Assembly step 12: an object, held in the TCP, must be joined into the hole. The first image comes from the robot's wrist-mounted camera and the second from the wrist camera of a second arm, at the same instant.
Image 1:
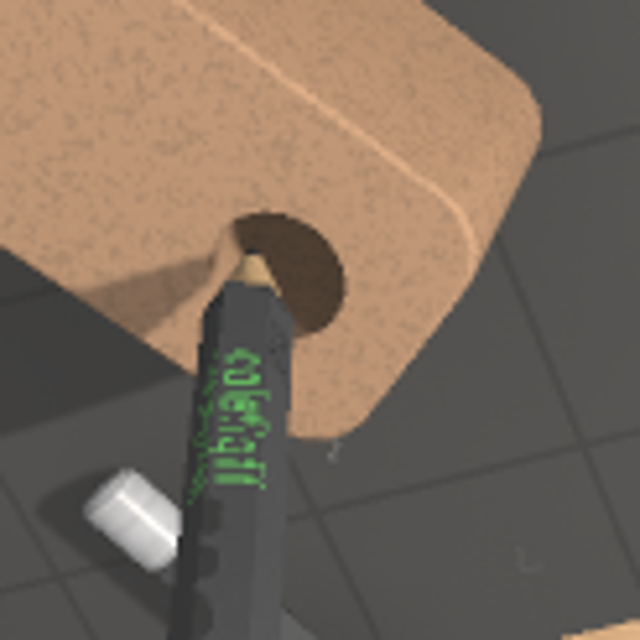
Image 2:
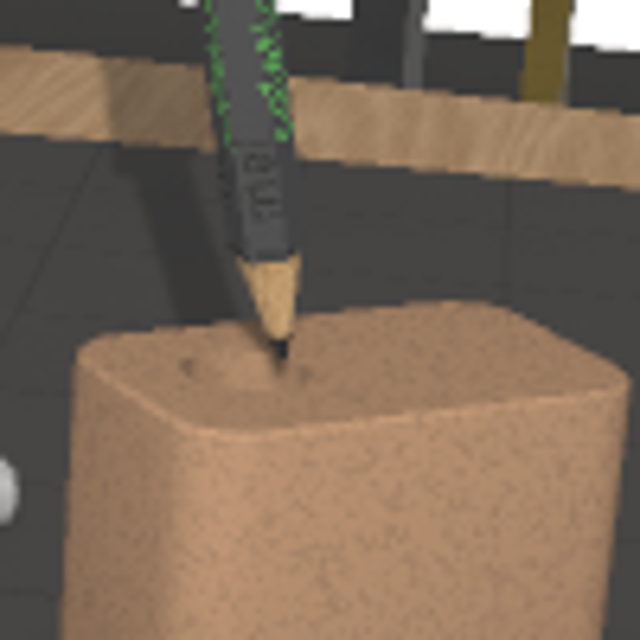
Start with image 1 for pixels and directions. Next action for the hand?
Swing the object's back end 13° left and 7° up in the image, pivoting on its leading end. Move the object 3 mm down in the image. Then push it straight in.

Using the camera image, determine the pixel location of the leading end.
[253, 249]

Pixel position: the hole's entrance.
[277, 276]

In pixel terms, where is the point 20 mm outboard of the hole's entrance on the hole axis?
[215, 364]

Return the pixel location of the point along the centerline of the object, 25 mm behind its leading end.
[242, 388]

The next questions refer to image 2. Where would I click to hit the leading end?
[282, 359]

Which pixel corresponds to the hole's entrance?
[247, 370]

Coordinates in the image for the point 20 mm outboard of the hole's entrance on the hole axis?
[261, 178]

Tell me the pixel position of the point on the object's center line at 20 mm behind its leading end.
[259, 180]

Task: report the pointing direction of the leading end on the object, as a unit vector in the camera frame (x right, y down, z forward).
[0.12, 0.88, 0.46]

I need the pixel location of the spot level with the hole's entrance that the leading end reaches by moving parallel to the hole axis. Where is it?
[281, 372]

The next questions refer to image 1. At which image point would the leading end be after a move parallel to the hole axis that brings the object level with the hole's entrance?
[257, 244]
